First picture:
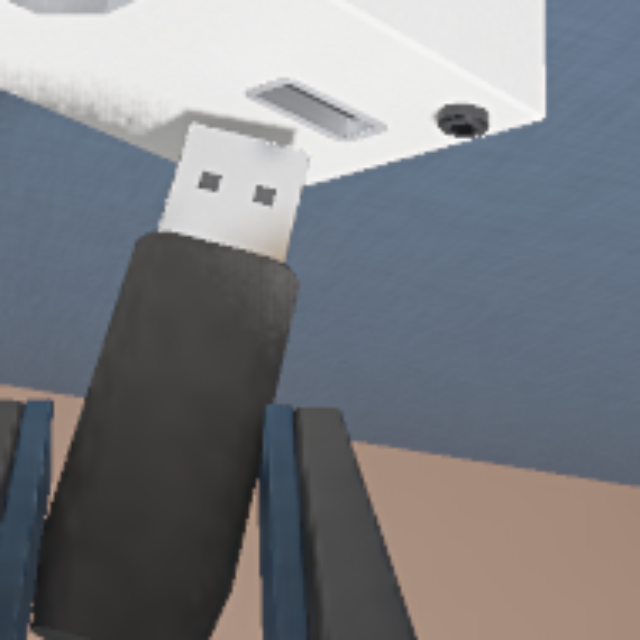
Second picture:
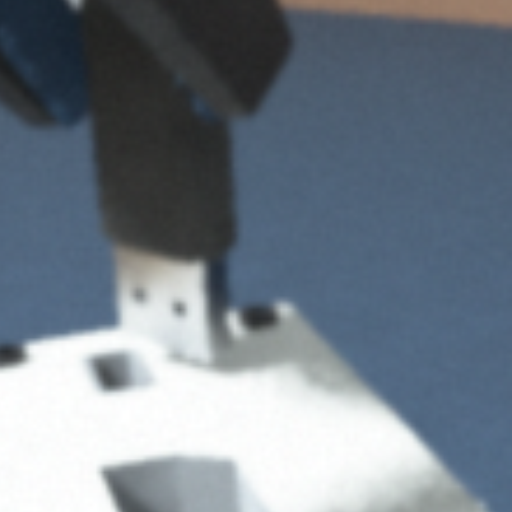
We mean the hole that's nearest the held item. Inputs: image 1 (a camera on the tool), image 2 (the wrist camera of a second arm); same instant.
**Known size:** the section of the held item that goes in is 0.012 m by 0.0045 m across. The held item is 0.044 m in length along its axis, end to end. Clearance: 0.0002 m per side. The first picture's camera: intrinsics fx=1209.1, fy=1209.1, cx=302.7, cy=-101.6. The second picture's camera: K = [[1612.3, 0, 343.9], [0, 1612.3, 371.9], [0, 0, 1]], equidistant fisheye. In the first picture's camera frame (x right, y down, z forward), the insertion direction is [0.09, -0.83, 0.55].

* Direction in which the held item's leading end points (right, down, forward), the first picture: [0.21, -0.73, 0.65]
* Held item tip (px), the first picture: (249, 147)
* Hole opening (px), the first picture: (317, 111)
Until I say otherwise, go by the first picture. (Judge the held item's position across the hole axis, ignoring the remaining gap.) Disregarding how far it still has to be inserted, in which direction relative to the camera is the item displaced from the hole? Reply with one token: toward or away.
away
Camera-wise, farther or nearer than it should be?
Farther
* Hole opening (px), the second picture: (117, 370)
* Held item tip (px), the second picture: (177, 341)
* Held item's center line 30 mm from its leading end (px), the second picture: (155, 75)
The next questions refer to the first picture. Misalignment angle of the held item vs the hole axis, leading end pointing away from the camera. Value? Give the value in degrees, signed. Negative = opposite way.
7
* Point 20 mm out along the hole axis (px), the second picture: (97, 191)
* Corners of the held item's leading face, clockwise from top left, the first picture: (191, 120), (311, 151), (305, 173), (188, 143)
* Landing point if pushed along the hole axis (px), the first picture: (253, 116)
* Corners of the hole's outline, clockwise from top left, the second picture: (87, 356), (129, 349), (149, 385), (104, 393)
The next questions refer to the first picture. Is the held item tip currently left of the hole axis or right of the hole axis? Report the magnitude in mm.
Left, 6.2 mm
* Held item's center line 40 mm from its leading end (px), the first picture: (126, 600)
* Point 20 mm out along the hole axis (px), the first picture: (297, 321)
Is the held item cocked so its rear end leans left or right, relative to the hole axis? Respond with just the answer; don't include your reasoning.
Left
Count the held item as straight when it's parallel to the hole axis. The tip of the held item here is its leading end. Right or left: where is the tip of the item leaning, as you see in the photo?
right
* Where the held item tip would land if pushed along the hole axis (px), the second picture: (179, 369)
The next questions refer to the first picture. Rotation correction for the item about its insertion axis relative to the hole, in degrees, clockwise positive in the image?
+38
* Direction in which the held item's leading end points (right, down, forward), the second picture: [0.02, 0.86, 0.51]
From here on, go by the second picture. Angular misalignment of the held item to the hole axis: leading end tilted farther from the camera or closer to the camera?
Farther
